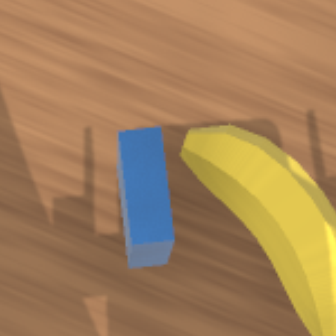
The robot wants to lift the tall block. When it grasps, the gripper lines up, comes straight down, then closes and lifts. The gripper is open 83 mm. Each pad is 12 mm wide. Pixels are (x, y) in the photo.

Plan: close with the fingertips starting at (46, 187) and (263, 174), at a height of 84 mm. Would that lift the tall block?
No.
